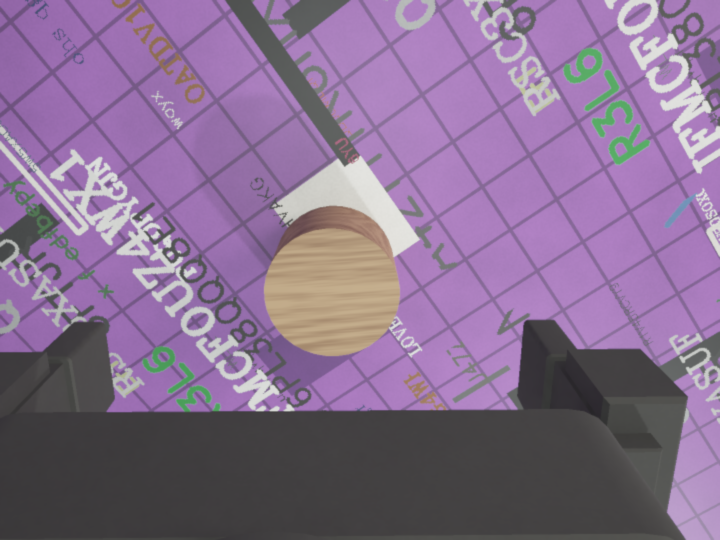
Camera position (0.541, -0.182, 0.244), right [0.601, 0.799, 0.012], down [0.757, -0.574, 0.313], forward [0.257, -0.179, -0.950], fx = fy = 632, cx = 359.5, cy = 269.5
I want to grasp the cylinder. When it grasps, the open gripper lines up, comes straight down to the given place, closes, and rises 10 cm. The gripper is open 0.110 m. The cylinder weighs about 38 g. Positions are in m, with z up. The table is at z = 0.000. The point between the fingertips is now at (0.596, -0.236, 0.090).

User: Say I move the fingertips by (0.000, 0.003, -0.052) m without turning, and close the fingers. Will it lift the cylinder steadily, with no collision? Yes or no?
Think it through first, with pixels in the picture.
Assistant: Open fingertips: (171, 289) and (489, 288)
Their height above the table: 0.038 m
Way in: clear.
Between the pads: nothing. They close 0.002 m short of it.
Answer: No

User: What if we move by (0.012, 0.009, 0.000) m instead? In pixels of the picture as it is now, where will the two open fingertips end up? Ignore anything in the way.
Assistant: (166, 377) and (570, 374)

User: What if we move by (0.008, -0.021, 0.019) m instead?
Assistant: (44, 467) and (485, 464)

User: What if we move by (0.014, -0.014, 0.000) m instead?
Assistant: (109, 427) and (503, 424)
